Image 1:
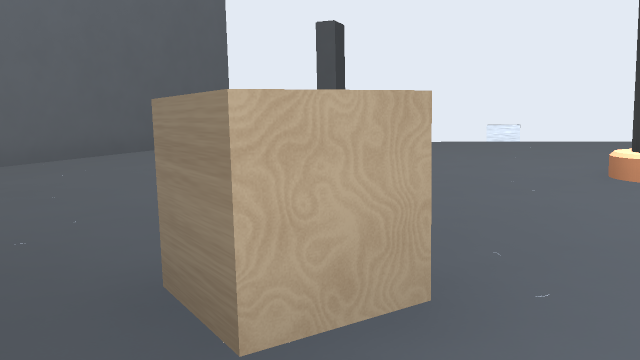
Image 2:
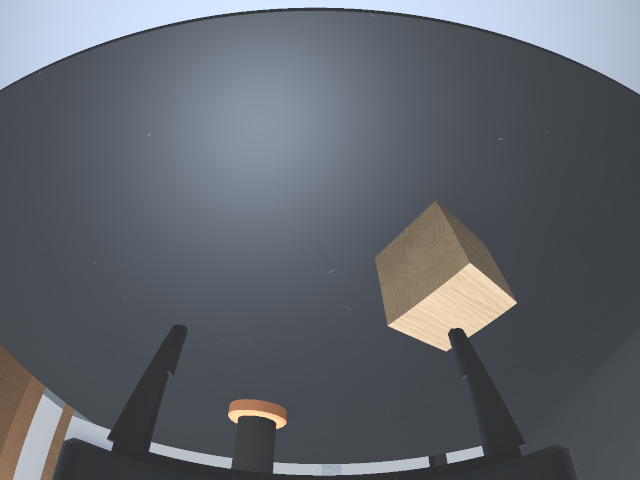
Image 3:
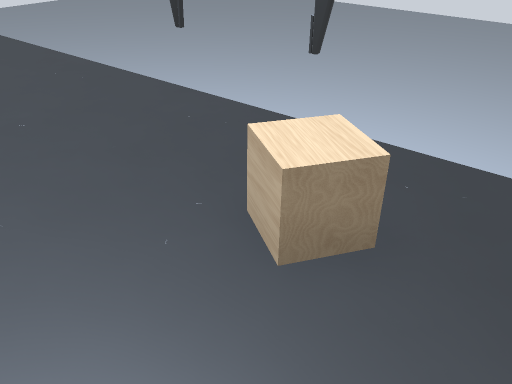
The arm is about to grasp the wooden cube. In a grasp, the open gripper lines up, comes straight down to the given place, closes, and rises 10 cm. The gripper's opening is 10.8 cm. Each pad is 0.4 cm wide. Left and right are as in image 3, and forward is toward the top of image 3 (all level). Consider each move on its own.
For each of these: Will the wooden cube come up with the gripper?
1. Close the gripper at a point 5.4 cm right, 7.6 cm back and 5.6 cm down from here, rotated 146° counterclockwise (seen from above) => Yes
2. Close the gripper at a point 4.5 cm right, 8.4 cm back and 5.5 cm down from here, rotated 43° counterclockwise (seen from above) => Yes
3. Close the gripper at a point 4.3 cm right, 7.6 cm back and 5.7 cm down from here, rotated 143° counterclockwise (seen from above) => Yes
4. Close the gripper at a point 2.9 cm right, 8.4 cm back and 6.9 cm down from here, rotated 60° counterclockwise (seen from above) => Yes
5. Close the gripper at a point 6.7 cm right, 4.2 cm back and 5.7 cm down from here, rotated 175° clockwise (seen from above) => No
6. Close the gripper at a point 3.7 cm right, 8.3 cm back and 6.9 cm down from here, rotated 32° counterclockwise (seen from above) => Yes
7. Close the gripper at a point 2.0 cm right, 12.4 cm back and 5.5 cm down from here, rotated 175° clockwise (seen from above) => No
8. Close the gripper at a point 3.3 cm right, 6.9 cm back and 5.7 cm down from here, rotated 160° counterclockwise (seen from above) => Yes
